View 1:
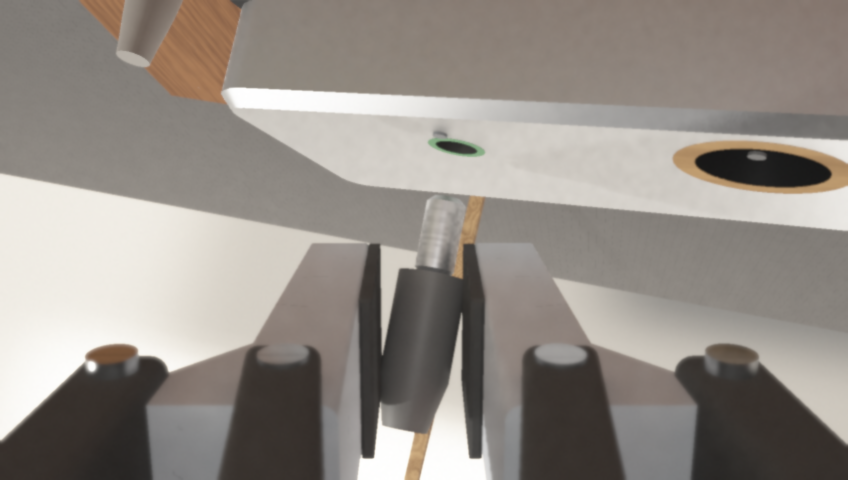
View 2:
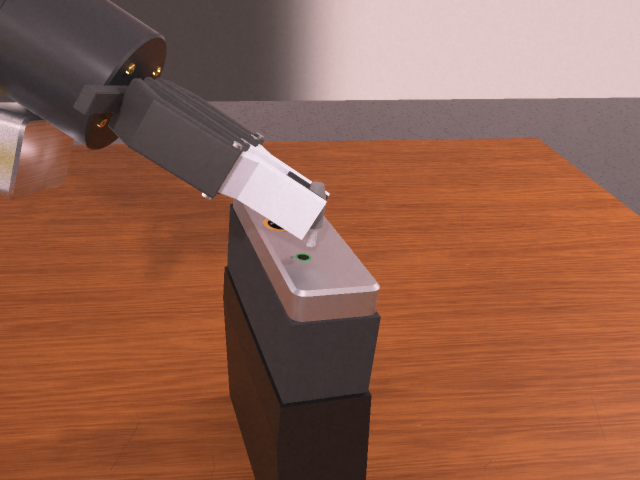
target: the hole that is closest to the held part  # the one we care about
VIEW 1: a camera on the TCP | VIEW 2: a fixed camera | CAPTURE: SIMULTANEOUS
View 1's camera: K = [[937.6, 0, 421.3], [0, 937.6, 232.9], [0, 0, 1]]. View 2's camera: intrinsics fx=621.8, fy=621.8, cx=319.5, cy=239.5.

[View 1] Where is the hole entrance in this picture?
(456, 147)
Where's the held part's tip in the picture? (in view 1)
(447, 198)
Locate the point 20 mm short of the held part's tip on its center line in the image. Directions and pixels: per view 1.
(421, 340)
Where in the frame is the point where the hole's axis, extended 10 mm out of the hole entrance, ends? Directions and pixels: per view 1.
(442, 217)
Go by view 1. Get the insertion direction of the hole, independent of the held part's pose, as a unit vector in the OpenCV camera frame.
[0.19, -0.97, 0.17]
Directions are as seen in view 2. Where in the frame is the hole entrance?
(303, 257)
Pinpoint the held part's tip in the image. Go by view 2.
(309, 245)
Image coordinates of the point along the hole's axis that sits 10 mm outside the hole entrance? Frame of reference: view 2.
(305, 238)
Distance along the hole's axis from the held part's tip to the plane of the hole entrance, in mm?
6.8 mm
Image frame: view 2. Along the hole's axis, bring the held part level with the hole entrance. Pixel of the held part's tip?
(308, 257)
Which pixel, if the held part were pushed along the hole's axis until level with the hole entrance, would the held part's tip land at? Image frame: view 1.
(456, 152)
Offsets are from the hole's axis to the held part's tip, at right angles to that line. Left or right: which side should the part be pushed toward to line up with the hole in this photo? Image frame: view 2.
left
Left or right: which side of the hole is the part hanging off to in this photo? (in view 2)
right
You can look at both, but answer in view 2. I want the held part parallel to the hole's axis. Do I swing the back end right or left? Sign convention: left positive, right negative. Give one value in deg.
1
